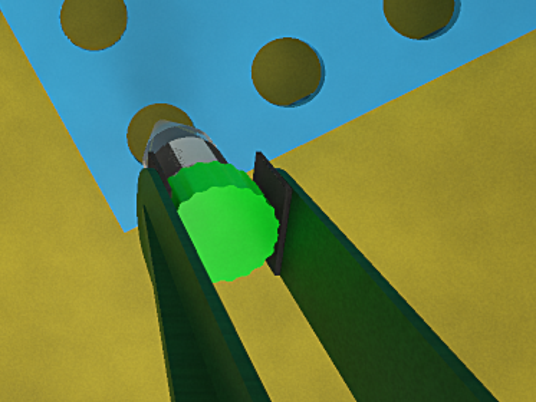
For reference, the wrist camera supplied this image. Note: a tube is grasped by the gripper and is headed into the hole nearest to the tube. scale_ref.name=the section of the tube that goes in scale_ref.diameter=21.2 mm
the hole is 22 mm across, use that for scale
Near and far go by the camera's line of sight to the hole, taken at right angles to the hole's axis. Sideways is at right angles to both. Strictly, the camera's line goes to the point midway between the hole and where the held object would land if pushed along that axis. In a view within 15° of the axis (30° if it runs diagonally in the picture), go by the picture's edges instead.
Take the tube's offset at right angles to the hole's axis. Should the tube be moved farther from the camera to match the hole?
Yes

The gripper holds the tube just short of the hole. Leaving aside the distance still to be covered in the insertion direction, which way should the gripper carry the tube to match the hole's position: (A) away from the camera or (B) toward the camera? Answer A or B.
A

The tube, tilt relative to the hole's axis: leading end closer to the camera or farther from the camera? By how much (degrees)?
closer, 16°

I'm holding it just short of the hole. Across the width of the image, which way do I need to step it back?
To the left.

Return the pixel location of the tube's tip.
(162, 127)

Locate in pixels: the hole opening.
(161, 137)

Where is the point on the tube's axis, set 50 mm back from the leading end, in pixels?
(218, 228)

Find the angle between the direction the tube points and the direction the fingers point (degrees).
0°

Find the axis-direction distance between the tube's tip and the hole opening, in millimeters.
0.9 mm

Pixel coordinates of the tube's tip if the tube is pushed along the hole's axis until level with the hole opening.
(161, 126)

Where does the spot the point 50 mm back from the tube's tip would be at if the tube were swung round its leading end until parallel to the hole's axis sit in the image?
(193, 177)
